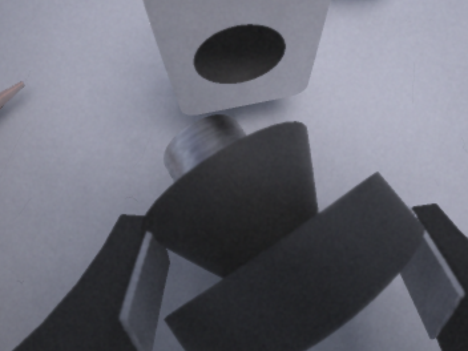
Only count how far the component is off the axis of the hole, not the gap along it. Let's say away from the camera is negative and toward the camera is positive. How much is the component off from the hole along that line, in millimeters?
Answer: -7.4 mm

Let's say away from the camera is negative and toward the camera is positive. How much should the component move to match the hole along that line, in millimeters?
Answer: +7.4 mm

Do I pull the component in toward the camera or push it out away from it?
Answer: Pull it in toward the camera, 7.4 mm.

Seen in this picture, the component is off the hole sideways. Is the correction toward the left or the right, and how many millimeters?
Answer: Toward the right, 12.5 mm

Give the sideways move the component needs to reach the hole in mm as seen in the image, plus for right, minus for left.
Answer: +12.5 mm

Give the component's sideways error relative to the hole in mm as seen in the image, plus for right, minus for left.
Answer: -12.5 mm

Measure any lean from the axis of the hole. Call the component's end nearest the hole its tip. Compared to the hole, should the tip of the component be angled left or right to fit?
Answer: Right.

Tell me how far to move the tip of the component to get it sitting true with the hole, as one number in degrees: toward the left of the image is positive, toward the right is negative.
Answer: -21°
